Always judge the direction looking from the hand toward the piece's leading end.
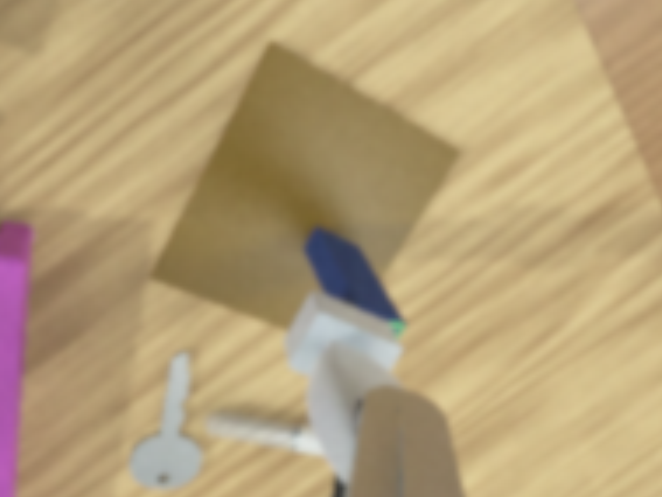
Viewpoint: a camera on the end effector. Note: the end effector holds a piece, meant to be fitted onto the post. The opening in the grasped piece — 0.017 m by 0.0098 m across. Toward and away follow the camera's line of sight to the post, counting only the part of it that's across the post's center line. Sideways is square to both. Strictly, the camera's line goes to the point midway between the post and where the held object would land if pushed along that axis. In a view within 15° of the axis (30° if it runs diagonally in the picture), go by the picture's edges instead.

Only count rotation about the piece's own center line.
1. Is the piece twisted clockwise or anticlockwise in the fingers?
Clockwise
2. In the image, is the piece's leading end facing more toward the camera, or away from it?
Away
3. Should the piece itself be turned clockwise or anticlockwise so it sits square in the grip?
Anticlockwise
